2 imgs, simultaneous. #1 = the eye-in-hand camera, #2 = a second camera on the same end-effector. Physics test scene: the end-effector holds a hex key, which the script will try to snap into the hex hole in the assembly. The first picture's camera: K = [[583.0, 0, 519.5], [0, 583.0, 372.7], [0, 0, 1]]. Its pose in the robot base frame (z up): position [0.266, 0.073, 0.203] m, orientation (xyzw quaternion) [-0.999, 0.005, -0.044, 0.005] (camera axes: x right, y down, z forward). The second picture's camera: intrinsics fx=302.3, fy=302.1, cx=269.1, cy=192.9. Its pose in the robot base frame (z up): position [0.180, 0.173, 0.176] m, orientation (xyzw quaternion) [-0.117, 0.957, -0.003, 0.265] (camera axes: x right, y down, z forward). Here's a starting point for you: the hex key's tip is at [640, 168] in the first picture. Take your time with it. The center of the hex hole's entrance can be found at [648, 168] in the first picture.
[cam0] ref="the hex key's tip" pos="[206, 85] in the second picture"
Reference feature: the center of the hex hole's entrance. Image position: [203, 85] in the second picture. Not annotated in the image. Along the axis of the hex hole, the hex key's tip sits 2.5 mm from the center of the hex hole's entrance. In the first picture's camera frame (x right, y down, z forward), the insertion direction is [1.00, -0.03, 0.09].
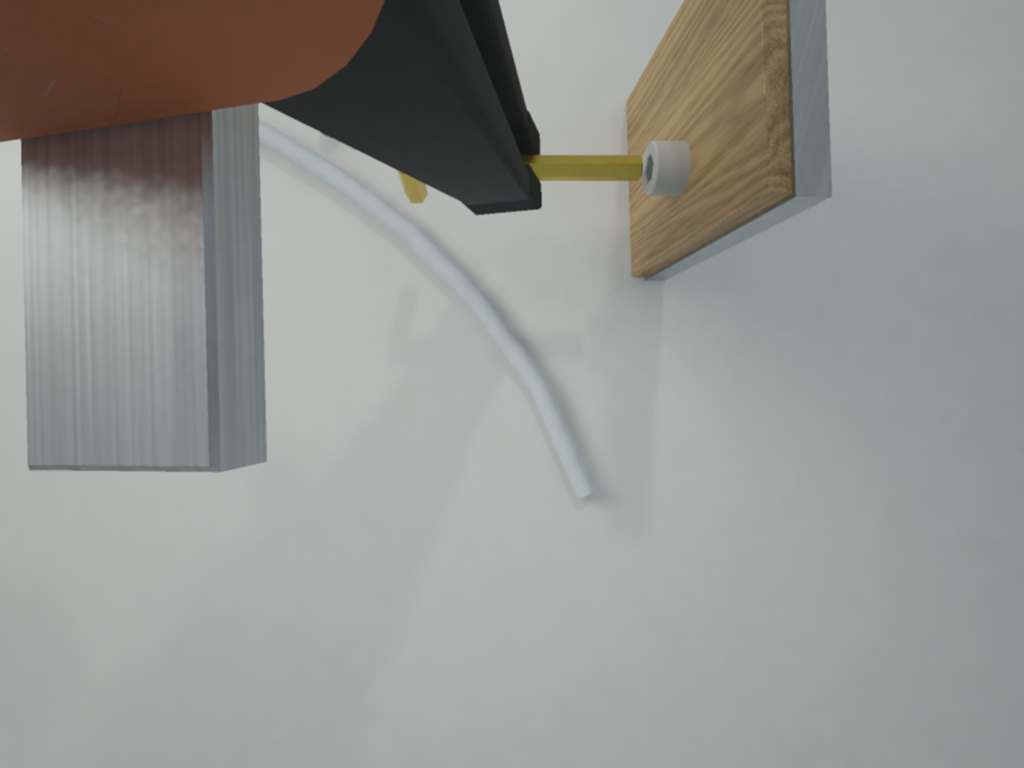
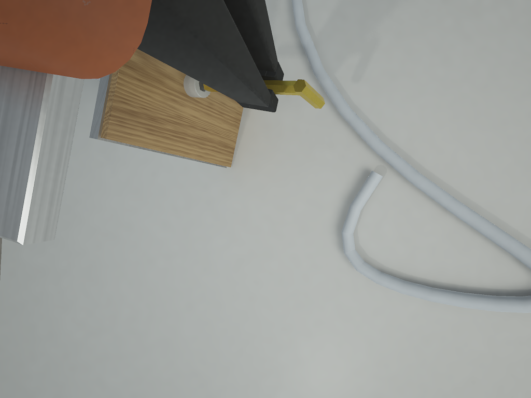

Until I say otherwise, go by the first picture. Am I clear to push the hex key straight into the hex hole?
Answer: Yes. It's lined up and straight, so slide it straight in.
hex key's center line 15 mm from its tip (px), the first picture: [585, 168]
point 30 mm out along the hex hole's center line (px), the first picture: [539, 168]
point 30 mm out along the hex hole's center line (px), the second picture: [244, 86]
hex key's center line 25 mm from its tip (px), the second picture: [240, 86]
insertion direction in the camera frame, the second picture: [-0.84, -0.21, 0.51]
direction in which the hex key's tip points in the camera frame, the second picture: [-0.84, -0.20, 0.51]
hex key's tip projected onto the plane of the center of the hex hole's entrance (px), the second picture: [203, 85]
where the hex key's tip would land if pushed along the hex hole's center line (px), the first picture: [648, 168]
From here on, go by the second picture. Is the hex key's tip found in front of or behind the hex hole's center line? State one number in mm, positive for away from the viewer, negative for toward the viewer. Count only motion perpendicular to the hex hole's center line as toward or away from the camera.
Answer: 0
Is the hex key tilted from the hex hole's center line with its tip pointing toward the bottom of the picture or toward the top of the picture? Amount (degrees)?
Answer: 0 degrees
